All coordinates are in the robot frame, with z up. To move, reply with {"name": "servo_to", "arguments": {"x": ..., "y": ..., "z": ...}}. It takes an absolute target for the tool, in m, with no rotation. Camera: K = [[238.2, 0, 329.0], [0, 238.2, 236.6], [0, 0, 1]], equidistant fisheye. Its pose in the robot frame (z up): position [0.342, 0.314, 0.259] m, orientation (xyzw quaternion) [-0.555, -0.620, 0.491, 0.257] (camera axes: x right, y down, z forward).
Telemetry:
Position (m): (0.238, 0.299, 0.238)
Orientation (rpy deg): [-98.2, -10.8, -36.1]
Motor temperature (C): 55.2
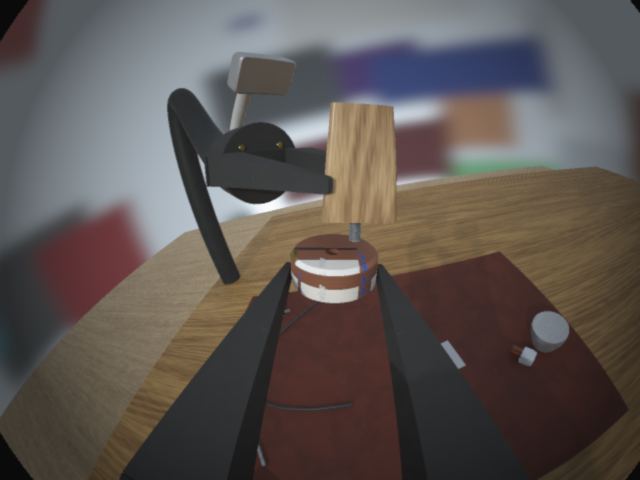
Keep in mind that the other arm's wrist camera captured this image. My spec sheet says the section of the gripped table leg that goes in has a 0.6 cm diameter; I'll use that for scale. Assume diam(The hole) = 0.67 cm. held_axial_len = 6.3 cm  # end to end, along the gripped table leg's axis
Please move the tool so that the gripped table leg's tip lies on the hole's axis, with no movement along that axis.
{"name": "servo_to", "arguments": {"x": 0.246, "y": 0.290, "z": 0.241}}

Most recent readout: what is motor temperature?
55.2 C
